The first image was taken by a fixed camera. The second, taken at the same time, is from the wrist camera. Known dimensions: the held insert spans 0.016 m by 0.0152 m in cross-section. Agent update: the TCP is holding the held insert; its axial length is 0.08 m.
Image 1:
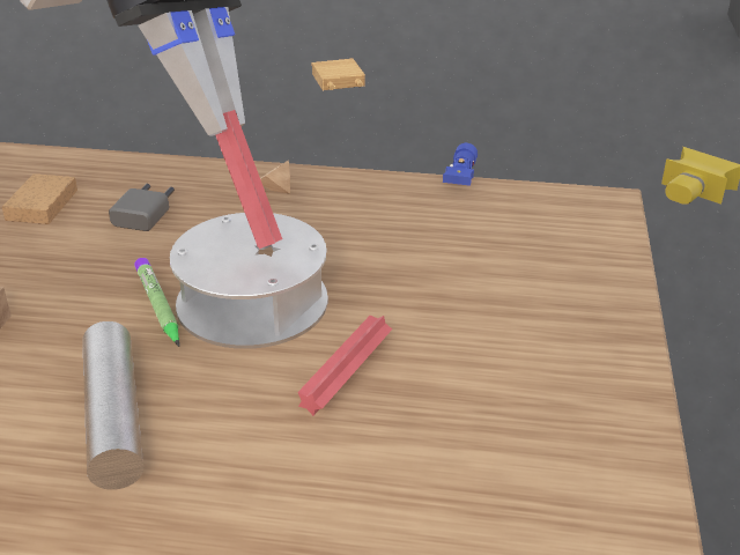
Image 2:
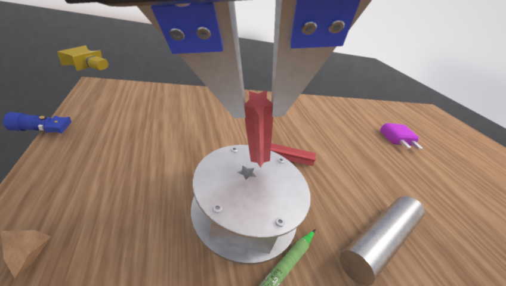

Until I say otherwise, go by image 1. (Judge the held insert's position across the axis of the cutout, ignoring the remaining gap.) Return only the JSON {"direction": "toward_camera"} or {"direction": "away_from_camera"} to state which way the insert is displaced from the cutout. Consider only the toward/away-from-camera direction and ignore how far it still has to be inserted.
{"direction": "toward_camera"}

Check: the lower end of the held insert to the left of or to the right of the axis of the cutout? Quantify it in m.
0.0019 m right

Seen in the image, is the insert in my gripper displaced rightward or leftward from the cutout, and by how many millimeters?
Rightward, 1.9 mm

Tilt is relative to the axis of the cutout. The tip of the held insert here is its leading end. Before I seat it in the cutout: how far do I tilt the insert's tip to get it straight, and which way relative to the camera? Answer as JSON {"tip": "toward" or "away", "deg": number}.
{"tip": "away", "deg": 26}

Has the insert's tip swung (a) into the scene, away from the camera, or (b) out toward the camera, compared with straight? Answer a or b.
b

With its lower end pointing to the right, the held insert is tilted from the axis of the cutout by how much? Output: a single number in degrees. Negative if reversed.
17

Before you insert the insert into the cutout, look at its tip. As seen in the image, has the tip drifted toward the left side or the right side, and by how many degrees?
The right side, 17 degrees

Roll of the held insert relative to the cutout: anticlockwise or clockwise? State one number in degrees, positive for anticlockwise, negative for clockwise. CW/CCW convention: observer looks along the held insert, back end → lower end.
10

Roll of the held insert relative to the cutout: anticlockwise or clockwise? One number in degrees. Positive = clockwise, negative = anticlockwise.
-10
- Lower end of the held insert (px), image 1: [269, 244]
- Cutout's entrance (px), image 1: [266, 249]
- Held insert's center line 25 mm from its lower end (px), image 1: [254, 204]
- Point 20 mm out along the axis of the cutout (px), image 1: [264, 221]
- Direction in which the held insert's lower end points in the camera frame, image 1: [0.33, 0.93, 0.17]
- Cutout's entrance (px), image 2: [247, 172]
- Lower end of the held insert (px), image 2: [260, 158]
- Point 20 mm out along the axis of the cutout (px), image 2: [251, 154]
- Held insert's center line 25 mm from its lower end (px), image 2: [259, 145]
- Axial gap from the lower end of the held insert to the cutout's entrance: 0.0108 m
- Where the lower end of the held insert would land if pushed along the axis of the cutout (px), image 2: [257, 167]
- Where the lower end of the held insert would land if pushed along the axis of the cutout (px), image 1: [270, 259]

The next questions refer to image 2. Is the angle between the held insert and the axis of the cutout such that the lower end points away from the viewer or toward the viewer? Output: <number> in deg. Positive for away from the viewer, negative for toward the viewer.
30
